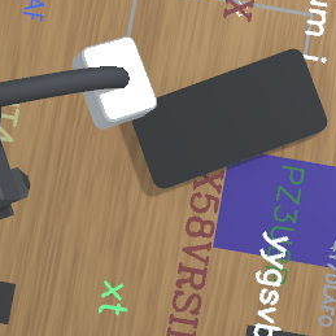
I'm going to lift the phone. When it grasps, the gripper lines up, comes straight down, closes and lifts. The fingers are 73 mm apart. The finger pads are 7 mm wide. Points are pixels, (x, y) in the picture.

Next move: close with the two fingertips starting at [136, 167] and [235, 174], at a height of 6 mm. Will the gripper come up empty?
Yes
